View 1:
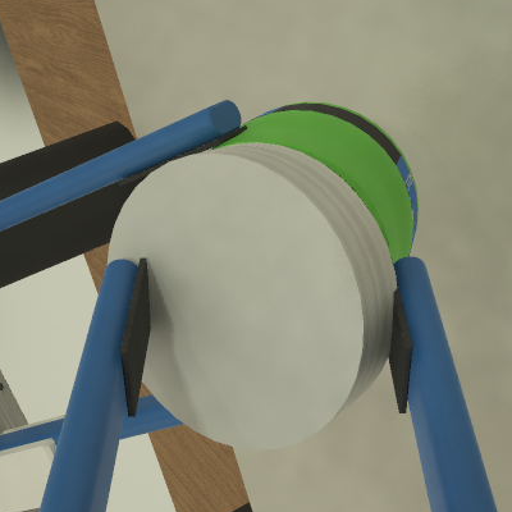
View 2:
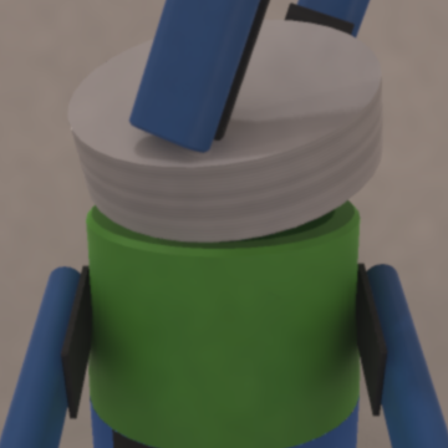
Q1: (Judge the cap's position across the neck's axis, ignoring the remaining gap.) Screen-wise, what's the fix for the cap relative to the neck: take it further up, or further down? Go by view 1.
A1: Take it further up on the screen.
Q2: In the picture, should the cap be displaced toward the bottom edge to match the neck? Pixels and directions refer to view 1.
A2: No
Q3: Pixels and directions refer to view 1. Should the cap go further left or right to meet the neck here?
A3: left
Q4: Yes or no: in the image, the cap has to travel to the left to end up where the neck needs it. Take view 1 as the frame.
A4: Yes
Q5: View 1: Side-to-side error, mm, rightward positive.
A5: 2.6 mm
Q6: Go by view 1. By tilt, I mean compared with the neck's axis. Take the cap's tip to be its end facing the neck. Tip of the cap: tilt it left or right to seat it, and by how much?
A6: Left by 19°
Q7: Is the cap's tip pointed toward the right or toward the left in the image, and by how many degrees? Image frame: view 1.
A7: Toward the right, 19°
